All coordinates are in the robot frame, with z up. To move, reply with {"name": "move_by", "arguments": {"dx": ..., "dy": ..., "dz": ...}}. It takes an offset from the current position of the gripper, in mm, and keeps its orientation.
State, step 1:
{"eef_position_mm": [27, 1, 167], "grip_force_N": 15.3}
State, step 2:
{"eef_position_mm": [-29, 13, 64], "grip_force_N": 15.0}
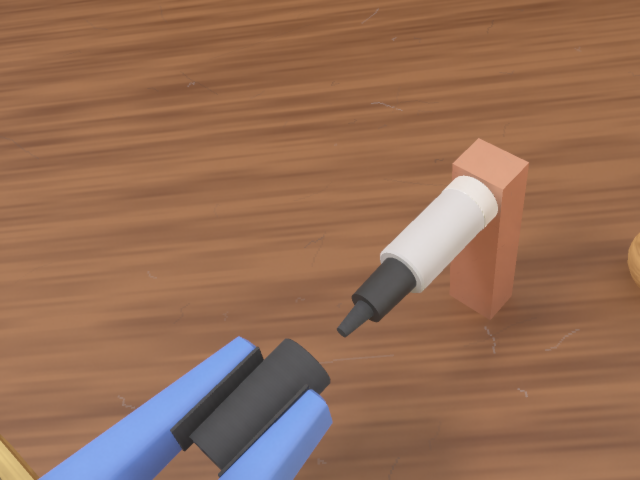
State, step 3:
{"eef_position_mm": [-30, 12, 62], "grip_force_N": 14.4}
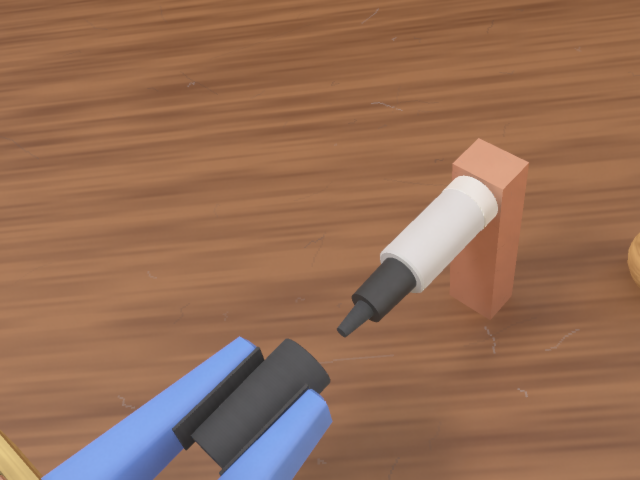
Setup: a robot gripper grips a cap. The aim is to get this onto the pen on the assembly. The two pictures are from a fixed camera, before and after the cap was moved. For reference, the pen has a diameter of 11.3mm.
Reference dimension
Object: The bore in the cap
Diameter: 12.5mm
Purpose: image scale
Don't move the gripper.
{"name": "move_by", "arguments": {"dx": 0, "dy": 0, "dz": 0}}

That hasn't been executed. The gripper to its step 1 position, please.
{"name": "move_by", "arguments": {"dx": 57, "dy": -11, "dz": 105}}
